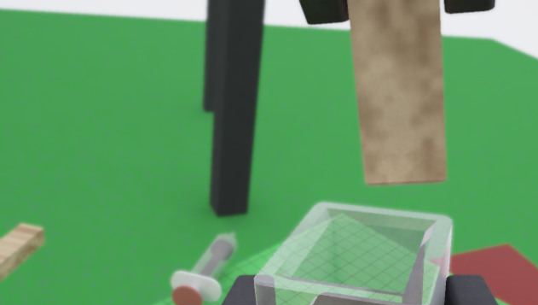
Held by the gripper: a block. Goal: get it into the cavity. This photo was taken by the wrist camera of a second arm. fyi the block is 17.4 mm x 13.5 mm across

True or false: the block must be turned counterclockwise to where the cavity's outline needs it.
False
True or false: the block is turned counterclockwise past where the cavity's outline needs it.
True
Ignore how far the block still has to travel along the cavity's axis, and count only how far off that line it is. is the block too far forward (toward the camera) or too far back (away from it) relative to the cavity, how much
too far back, 7.3 mm
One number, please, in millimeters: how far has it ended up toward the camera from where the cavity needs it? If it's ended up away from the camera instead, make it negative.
-7.3 mm
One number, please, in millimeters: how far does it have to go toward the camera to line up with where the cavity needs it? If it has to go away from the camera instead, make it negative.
+7.3 mm
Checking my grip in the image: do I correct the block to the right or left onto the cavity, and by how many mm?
Left, 7.9 mm
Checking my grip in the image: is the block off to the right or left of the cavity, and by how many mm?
Right, 7.9 mm
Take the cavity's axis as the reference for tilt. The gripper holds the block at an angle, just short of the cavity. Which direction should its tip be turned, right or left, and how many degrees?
Left, 5 degrees
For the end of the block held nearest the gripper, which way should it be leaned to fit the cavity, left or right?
right
